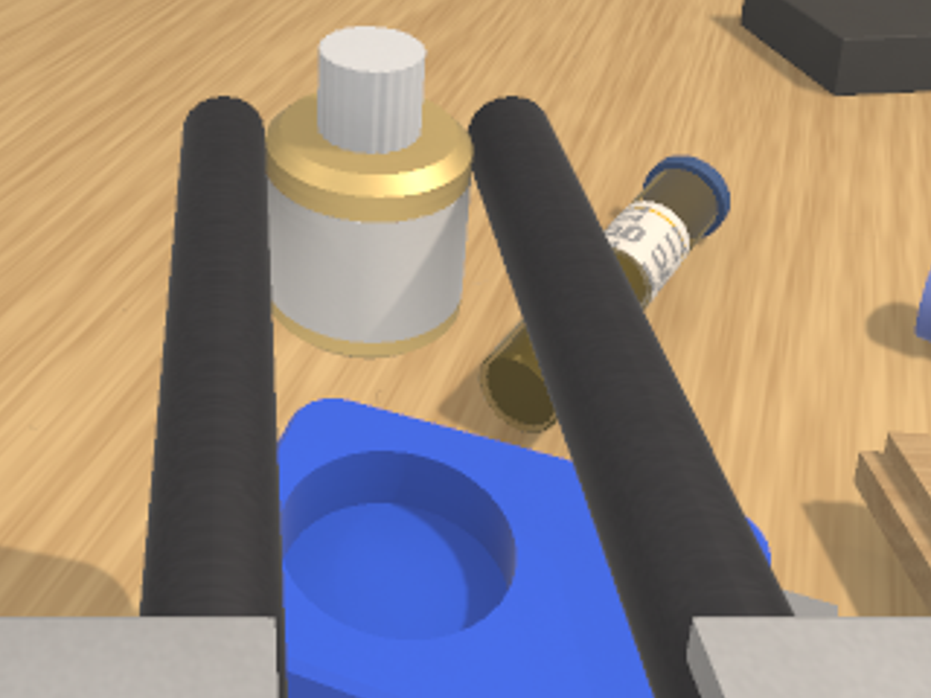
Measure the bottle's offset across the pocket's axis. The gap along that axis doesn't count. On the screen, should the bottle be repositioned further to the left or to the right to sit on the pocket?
It should be repositioned further to the right.
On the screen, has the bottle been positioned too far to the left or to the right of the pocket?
It has been positioned too far to the left.
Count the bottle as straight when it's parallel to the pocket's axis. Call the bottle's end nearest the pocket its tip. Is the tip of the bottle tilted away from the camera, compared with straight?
Yes
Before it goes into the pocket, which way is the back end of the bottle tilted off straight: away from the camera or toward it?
The back end is tilted 2° toward the camera.
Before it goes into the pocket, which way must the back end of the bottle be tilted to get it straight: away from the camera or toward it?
The back end must be tilted 2° away from the camera.
